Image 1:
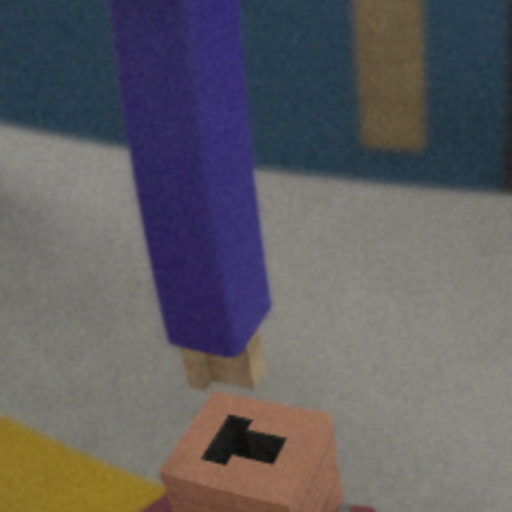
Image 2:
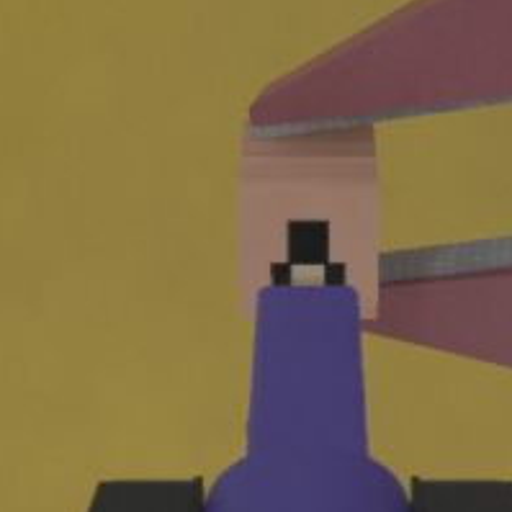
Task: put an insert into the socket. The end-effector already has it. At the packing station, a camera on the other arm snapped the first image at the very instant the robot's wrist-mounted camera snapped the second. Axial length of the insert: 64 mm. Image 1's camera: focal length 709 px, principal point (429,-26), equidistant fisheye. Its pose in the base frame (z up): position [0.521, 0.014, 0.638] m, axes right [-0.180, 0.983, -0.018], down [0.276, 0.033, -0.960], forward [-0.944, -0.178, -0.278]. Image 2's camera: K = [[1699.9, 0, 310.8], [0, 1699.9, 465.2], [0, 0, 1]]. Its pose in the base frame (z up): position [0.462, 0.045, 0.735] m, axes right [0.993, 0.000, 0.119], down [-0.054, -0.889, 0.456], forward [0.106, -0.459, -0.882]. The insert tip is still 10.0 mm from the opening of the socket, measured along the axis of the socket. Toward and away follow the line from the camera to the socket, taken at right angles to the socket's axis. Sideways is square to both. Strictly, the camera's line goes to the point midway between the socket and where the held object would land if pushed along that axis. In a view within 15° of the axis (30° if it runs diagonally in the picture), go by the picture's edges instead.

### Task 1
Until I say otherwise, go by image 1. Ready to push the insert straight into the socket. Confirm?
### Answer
Yes. It's lined up and straight, so guide it straight in.
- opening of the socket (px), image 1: (247,443)
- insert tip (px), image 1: (231,375)
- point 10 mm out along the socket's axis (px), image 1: (231,375)
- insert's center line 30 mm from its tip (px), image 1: (184,85)
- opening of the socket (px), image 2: (308,255)
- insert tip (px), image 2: (308,294)
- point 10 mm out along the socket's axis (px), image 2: (308,294)
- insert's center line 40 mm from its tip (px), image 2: (307,506)
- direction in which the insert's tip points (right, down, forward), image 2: [0.00, -0.48, 0.88]
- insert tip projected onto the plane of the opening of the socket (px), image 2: (308,255)
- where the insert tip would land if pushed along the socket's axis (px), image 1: (247,443)
